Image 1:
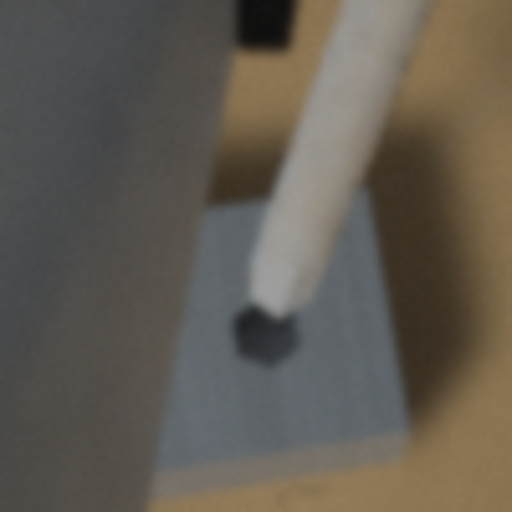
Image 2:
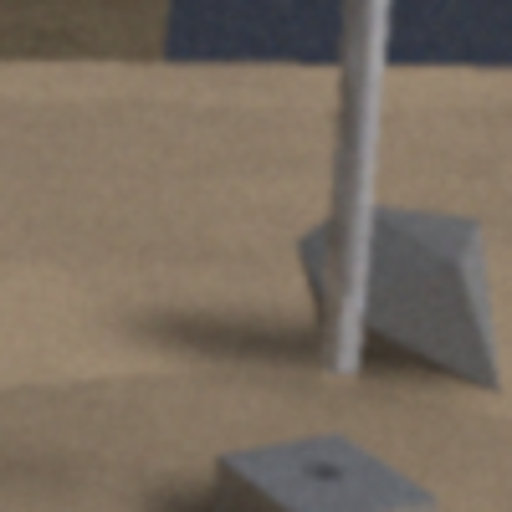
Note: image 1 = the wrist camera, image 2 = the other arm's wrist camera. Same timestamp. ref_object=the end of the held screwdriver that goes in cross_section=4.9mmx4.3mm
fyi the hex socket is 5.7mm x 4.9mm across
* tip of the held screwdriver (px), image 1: [279, 284]
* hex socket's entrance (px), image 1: [267, 332]
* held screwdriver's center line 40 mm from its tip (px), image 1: [367, 58]
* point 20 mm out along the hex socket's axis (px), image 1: [274, 244]
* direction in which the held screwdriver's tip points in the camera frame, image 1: [-0.18, 0.47, 0.87]
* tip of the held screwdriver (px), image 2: [339, 369]
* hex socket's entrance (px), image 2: [321, 471]
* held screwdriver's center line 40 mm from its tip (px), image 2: [363, 37]
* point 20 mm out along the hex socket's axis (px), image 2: [343, 323]
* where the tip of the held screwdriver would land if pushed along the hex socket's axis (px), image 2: [325, 468]
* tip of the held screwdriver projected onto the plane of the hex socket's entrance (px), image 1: [274, 342]
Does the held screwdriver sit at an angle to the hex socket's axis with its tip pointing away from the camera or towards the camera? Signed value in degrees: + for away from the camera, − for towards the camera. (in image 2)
-4
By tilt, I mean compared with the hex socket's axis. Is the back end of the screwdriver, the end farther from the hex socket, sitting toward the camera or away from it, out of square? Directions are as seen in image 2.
Away from it
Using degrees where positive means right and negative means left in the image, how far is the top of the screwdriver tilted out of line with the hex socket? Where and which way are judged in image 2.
-4°
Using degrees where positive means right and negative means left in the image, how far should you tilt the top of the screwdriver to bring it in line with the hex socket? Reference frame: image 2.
4°
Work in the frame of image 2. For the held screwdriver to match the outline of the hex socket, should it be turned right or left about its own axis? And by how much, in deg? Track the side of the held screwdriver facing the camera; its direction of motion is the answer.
right, 11°
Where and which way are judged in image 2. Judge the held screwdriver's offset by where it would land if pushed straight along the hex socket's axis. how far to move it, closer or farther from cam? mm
closer, 0.9 mm
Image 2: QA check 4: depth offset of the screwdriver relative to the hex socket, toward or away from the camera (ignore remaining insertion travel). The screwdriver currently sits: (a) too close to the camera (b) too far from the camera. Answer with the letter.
b
